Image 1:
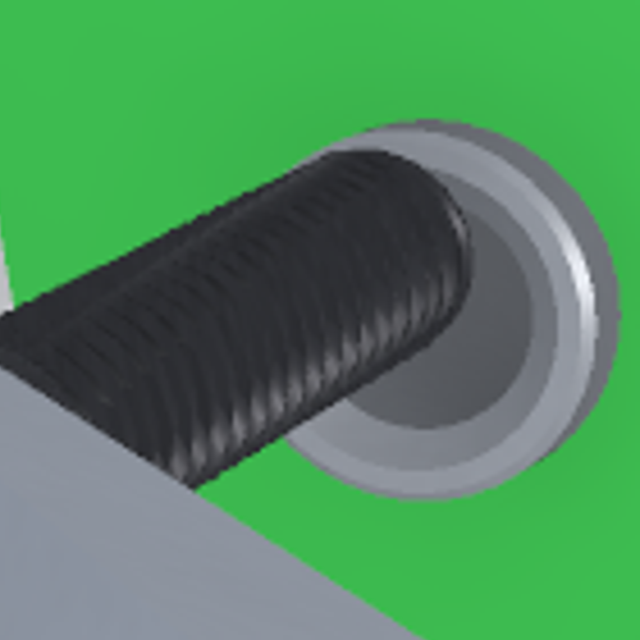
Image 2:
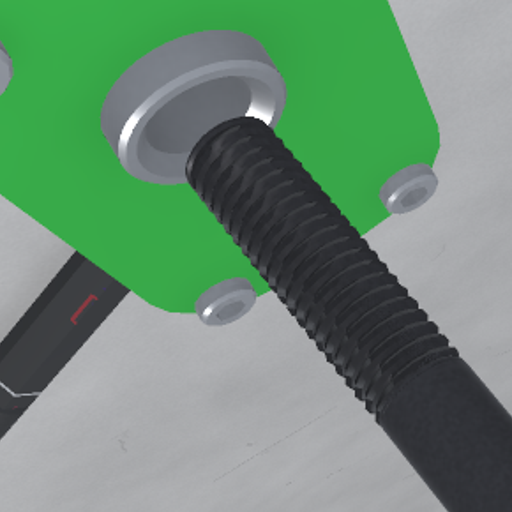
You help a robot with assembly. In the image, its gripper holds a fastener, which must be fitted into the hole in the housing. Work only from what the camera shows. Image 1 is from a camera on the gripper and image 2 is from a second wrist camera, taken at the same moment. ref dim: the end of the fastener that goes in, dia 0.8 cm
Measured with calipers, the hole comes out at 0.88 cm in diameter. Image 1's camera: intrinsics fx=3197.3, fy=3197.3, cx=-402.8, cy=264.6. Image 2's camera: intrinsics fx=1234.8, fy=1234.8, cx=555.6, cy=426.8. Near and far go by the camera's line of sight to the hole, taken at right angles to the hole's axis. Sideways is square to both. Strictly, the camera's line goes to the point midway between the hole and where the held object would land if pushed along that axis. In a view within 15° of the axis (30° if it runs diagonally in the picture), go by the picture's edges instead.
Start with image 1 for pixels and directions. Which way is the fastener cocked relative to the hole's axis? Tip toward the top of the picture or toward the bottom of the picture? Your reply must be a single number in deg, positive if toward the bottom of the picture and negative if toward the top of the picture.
-3
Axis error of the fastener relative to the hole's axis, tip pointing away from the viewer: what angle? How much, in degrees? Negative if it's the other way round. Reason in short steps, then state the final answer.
Tip at [376, 249]
20 mm back along its center line: [95, 406]
If it were straight, that would be at [152, 343]
The difference has a component of 81.7 px away from the viewer
At about 28.52 px/mm, that's 81.7 / 28.52 = 2.9 mm
Its tail end leans asin(2.9 / 20) = 8° that way, so its tip points toward the viewer
=> -8
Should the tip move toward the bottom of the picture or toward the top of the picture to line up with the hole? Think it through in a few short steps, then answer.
Tip at [376, 249], hole at [402, 318]
Gap along the axis ≈ 1.1 mm
Pushed straight in, it lands at [386, 245]
Its miss has a component of 73.6 px toward the top of the picture
Scale that way ≈ 27.36 px/mm
Offset = 73.6 / 27.36 = 2.7 mm
=> down
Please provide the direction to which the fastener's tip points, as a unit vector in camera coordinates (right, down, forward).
[0.63, -0.25, 0.74]
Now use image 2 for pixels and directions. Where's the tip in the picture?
[227, 153]
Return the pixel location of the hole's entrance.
[207, 128]
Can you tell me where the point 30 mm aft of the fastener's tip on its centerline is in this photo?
[454, 431]
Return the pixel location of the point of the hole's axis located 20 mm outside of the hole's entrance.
[335, 339]
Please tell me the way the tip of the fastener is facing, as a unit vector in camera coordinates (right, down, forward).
[-0.62, -0.73, 0.29]
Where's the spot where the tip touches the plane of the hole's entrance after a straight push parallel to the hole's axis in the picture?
[221, 142]
